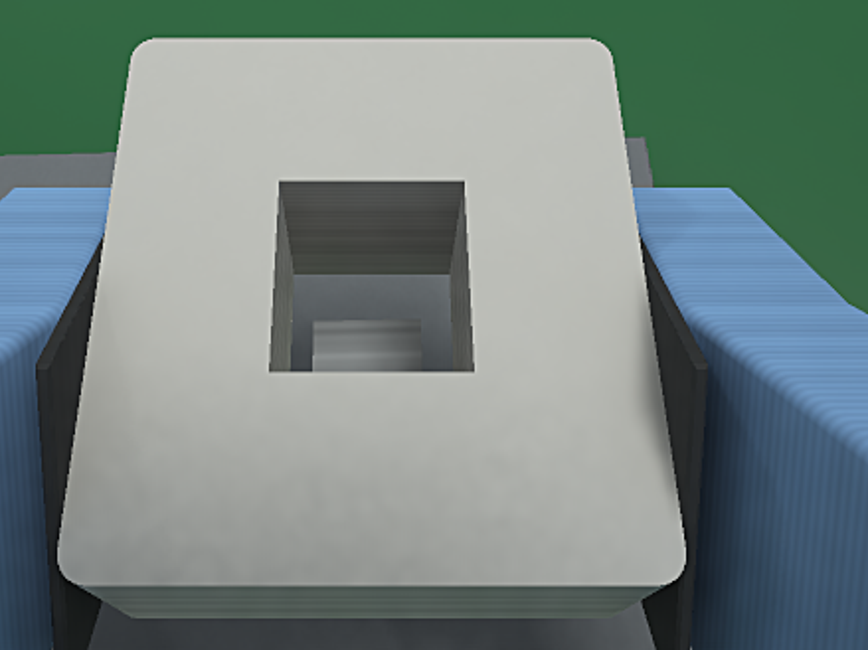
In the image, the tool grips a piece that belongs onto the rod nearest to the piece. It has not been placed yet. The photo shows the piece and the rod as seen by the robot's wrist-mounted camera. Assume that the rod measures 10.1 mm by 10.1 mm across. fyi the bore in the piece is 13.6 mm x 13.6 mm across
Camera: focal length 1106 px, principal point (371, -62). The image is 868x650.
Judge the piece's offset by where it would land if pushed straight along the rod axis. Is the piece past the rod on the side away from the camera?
No
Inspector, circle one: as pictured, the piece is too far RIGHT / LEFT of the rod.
Right
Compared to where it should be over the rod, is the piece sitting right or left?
right
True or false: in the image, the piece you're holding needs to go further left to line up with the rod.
True
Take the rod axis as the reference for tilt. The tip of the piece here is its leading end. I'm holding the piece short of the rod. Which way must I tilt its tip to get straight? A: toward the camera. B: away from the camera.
A
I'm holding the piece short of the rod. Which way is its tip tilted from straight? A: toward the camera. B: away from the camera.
B
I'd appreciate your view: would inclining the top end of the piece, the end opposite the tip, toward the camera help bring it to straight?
No
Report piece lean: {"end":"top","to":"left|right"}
{"end":"top","to":"right"}
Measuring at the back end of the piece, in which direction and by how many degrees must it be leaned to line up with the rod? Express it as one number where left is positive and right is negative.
+2°
